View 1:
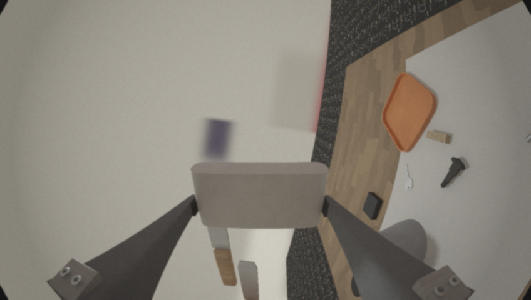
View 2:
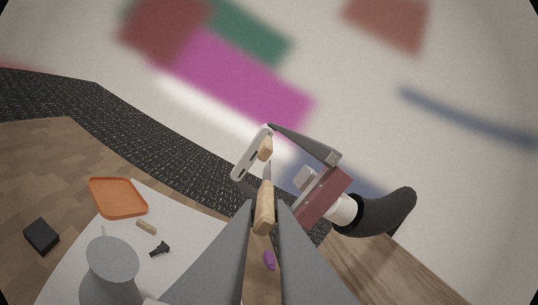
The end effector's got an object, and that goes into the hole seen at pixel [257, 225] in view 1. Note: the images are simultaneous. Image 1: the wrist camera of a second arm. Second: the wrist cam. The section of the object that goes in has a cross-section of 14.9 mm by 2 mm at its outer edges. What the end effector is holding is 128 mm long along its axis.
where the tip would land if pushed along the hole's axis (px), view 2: x=267, y=158
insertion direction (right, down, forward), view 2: [0.01, -0.24, 0.97]
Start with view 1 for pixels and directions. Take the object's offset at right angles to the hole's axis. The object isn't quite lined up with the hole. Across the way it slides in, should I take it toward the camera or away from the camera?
away
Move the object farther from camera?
Yes
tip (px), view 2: x=267, y=163
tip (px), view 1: x=246, y=261
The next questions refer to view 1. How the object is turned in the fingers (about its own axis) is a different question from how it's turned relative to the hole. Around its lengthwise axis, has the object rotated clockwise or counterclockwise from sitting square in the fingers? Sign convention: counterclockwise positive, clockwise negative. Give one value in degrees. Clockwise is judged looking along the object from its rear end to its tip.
-30
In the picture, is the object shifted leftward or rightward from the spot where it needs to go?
It's shifted leftward.
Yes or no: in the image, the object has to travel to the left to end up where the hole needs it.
No
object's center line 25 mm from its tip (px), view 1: x=248, y=278
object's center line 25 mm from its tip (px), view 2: x=266, y=170
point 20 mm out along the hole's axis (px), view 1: x=257, y=243
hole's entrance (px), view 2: x=253, y=156
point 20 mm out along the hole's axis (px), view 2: x=252, y=160
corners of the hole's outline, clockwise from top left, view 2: x=256, y=150, x=258, y=151, x=251, y=161, x=249, y=160
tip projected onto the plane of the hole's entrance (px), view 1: x=244, y=242
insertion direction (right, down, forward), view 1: [0.00, -0.95, -0.32]
